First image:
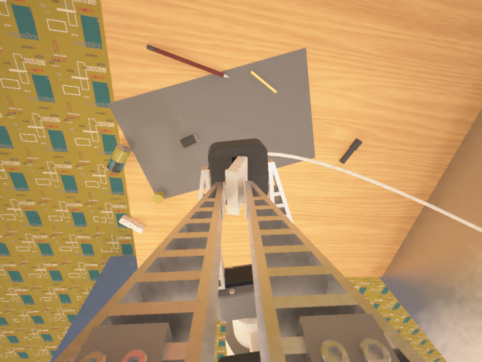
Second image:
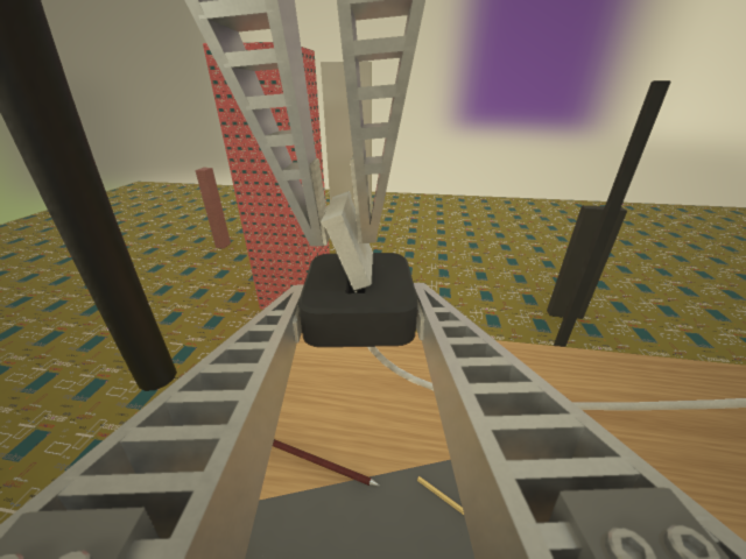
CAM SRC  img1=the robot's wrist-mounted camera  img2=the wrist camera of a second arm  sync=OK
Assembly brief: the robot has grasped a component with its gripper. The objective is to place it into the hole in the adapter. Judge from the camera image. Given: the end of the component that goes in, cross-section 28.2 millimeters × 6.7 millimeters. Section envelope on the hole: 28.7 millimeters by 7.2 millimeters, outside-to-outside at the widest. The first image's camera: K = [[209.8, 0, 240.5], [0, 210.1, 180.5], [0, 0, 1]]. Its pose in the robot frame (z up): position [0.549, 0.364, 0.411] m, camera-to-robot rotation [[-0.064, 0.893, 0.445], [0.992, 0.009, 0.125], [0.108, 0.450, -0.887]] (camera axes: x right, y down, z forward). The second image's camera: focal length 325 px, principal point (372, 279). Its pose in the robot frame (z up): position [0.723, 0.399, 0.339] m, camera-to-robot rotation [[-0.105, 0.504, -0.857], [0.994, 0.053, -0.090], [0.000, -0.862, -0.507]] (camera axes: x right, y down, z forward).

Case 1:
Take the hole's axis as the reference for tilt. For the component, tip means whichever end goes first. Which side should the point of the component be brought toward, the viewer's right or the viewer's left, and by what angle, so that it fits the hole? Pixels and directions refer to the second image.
The viewer's left, 20°

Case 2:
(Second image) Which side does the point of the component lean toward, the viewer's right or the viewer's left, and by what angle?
The viewer's right, 20°

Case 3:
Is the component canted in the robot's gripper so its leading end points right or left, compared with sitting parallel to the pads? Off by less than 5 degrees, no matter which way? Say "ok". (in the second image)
right

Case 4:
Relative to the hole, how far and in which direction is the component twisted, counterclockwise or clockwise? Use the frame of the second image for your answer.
It's twisted 3° clockwise.

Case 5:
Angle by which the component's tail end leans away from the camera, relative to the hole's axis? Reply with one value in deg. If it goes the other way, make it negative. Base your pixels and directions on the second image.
1

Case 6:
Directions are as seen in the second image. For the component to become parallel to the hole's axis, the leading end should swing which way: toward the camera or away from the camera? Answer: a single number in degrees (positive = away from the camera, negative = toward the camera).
1
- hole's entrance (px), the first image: (238, 175)
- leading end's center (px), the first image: (242, 175)
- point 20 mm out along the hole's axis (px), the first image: (241, 188)
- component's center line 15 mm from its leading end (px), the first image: (237, 184)
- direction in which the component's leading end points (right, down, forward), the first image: [0.24, -0.43, 0.87]
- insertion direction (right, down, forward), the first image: [-0.11, -0.43, 0.89]
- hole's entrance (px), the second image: (356, 274)
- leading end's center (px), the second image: (364, 269)
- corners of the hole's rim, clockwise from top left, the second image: (348, 258), (365, 258), (365, 293), (345, 293)
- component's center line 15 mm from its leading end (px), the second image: (350, 236)
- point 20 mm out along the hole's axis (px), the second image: (354, 226)
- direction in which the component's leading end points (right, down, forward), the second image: [0.34, 0.82, 0.46]
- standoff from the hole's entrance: 1.7 mm
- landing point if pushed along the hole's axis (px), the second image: (364, 273)
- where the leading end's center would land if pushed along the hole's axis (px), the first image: (242, 174)
